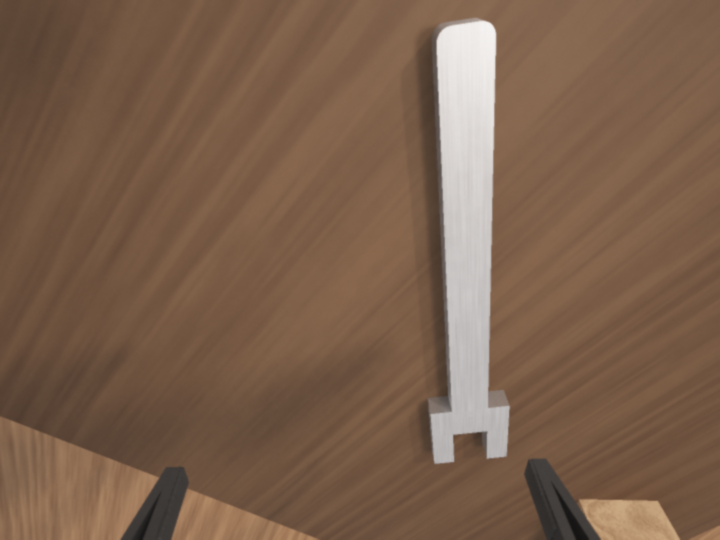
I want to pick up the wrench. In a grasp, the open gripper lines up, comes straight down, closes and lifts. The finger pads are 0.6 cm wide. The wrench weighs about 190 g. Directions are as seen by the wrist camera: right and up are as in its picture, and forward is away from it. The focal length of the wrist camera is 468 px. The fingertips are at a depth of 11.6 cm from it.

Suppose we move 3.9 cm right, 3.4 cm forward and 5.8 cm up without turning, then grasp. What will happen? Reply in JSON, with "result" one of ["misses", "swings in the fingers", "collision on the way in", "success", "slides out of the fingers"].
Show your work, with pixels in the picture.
Open fingertips: (347, 247) and (608, 243)
Their height above the table: 0.5 cm
Way in: clear.
The fingers overlap it by 0.4 cm from their tips.
Width at the pads: 1.4 cm
Once gripped, the pads press on it about 5° from head-on.
Weight: about 190 g
Center of mass: (466, 316), 3.0 cm horizontally from the middle of where it's gripped
The pads can hold that.
Answer: {"result": "success"}

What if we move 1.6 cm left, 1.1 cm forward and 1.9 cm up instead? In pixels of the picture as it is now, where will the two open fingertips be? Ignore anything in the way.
(143, 386) and (453, 379)

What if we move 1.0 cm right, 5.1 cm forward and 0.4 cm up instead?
(267, 399) and (503, 394)
